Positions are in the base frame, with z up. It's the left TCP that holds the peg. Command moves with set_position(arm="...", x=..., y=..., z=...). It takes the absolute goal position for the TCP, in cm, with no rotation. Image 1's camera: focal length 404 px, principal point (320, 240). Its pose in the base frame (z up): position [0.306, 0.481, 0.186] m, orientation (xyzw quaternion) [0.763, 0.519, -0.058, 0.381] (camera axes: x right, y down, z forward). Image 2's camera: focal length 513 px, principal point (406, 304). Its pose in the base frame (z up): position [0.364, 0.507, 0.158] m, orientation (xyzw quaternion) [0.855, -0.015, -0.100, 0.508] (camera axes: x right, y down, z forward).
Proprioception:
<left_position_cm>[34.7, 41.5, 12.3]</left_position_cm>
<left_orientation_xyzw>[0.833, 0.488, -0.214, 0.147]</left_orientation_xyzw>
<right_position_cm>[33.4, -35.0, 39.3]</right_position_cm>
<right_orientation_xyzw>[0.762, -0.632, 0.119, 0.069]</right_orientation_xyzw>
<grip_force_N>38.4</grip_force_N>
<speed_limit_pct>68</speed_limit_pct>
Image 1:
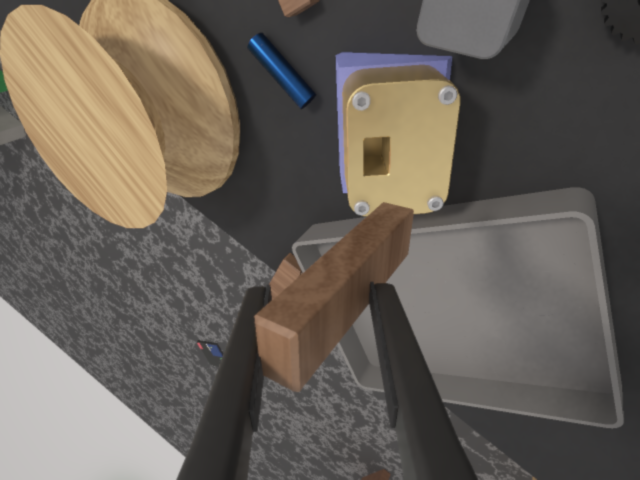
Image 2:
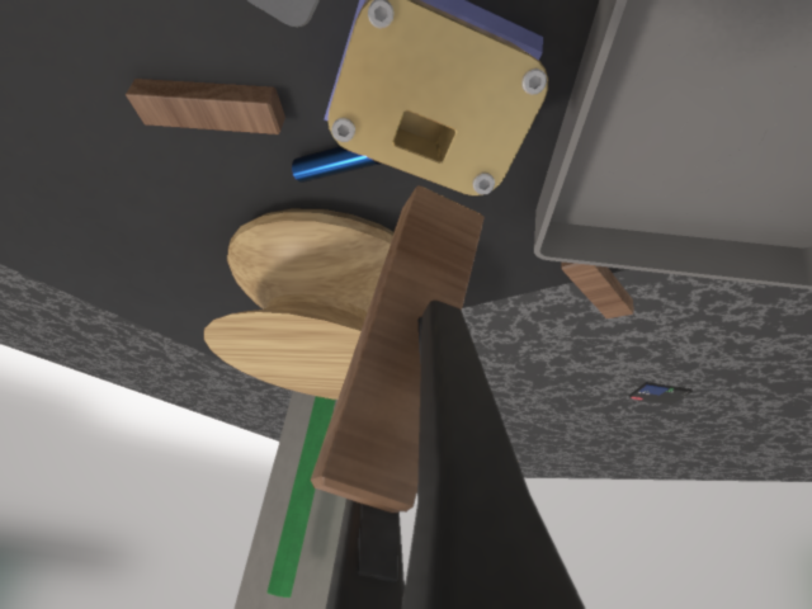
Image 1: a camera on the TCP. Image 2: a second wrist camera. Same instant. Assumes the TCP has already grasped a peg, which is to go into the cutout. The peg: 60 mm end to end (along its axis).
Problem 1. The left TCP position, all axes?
[34.7, 41.5, 12.3]
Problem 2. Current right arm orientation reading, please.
[0.762, -0.632, 0.119, 0.069]
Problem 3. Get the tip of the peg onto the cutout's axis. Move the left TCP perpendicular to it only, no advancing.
set_position(arm="left", x=34.6, y=41.6, z=12.3)
